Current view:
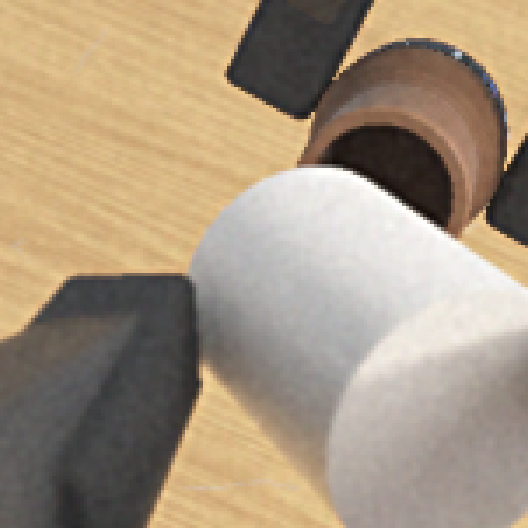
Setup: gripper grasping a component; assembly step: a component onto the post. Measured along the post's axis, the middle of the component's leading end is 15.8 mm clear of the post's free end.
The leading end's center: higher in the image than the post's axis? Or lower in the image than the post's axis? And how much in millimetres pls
4 mm lower
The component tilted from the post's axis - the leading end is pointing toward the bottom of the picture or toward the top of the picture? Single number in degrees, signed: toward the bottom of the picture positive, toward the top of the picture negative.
-10.2
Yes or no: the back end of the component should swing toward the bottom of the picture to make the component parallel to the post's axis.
No
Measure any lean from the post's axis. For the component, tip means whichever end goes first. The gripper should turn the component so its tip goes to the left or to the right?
So the tip goes to the right.
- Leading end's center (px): [297, 283]
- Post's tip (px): [379, 196]
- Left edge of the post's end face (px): [291, 194]
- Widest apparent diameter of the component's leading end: 248 px
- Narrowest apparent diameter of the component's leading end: 202 px
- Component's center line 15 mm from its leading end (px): [393, 369]
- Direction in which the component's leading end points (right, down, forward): [-0.44, -0.33, 0.83]
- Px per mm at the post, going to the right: 11.7
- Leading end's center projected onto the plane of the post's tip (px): [325, 240]
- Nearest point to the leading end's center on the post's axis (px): [359, 233]
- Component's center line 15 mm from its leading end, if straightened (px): [262, 337]
